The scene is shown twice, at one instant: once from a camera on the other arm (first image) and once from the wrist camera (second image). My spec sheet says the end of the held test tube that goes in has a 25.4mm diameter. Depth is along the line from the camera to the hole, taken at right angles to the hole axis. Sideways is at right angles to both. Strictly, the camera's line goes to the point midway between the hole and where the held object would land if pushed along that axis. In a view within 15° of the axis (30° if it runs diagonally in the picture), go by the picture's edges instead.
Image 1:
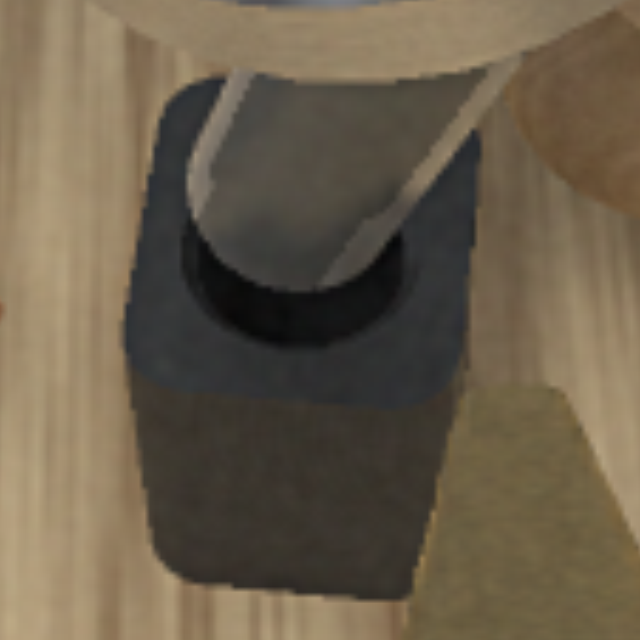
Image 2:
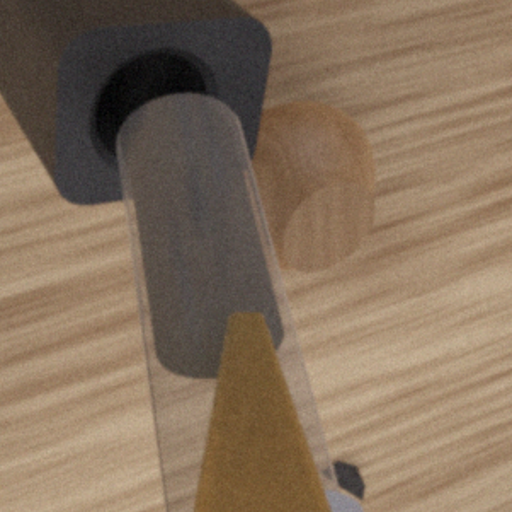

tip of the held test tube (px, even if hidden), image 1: (291, 193)
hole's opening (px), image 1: (301, 249)
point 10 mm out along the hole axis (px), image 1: (300, 203)
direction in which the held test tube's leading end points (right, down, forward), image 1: [-0.23, 0.24, 0.94]
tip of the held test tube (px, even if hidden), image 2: (178, 138)
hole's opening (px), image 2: (156, 113)
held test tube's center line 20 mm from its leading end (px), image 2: (193, 212)
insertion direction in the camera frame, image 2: [-0.43, -0.52, 0.74]
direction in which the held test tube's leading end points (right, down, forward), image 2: [-0.16, -0.74, 0.66]
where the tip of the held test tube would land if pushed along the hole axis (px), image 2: (154, 110)
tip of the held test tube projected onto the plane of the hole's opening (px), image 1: (293, 251)
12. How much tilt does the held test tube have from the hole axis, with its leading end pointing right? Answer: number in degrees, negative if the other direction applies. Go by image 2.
20
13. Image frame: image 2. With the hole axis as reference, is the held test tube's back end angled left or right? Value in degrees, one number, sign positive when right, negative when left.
-20
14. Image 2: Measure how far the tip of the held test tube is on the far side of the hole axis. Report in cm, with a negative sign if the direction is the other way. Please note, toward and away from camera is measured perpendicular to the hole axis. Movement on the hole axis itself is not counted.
-0.10
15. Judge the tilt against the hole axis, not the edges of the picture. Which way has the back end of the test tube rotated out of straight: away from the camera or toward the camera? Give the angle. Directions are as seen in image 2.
Away from the camera, 2°
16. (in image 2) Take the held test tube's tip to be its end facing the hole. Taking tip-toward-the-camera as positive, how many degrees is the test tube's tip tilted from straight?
2 degrees
